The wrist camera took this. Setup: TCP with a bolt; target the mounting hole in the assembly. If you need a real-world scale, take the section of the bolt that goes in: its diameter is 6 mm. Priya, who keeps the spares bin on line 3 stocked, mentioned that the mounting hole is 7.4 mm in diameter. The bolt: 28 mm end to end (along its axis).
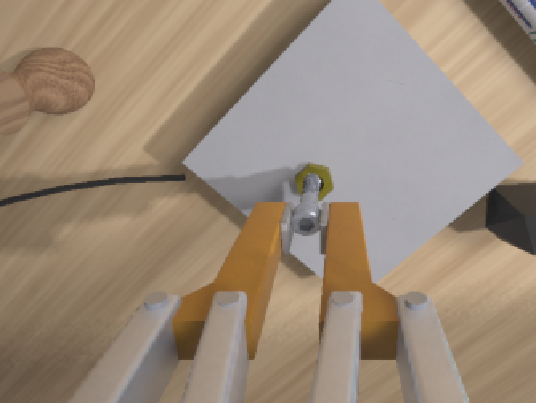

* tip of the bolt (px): [312, 180]
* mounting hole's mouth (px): [314, 184]
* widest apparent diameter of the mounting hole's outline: 20 px
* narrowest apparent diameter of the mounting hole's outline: 18 px
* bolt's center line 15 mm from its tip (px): [309, 202]
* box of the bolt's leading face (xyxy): [304, 173, 320, 187]
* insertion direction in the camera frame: [0.00, -0.39, 0.92]
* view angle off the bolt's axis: 28 degrees
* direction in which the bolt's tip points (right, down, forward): [0.00, -0.47, 0.88]
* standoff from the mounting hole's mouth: 6.8 mm
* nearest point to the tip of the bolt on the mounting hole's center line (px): [312, 191]
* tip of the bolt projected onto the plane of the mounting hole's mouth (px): [313, 173]
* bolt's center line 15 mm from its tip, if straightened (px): [308, 198]

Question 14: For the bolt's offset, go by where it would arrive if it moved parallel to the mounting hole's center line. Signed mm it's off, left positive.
1.0 mm

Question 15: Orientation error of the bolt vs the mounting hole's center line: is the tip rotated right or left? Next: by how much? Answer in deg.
1 degree left

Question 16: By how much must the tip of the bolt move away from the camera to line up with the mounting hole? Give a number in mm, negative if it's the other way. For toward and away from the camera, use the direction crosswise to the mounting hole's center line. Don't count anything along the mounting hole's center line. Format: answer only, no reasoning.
+4.2

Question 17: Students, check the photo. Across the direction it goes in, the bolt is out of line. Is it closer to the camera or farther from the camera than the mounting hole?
Closer

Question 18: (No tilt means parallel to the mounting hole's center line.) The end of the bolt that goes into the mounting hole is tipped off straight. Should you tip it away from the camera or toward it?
away

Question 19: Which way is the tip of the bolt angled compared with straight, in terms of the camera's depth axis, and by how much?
Toward the camera, 5°
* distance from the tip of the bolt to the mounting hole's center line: 4.3 mm
